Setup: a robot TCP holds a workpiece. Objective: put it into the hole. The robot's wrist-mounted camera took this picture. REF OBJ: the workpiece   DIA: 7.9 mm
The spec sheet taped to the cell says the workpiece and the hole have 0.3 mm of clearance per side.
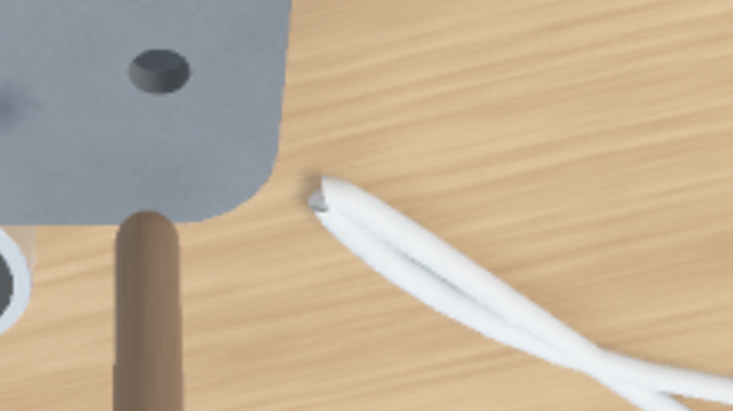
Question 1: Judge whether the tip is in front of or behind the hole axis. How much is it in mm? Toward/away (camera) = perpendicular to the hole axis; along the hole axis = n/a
0.0 mm
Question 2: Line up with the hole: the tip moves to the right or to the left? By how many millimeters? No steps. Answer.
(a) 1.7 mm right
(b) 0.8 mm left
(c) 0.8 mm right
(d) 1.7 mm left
a
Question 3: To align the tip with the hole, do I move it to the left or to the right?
right
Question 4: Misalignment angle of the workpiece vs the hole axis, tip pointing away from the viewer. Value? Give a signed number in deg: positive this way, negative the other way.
-1
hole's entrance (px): [159, 72]
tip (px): [147, 218]
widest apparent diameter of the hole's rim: 62 px
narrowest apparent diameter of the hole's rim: 45 px
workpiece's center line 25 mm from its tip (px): [148, 386]
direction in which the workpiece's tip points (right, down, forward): [0.01, -0.83, 0.56]
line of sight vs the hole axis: 42°
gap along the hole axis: 26.9 mm
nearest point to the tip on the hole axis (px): [160, 218]
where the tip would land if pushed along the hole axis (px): [146, 72]
